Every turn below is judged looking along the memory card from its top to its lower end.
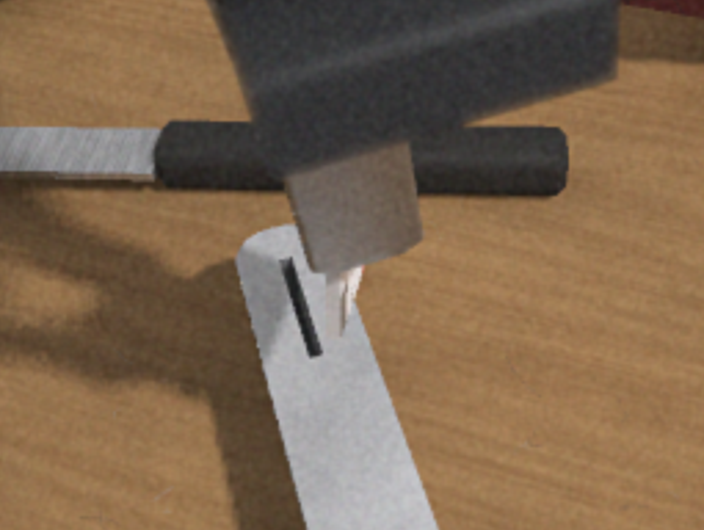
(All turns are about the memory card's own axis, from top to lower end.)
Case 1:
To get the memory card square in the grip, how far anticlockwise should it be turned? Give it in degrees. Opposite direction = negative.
28
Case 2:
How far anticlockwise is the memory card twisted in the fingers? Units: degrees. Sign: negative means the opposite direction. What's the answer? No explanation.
-28
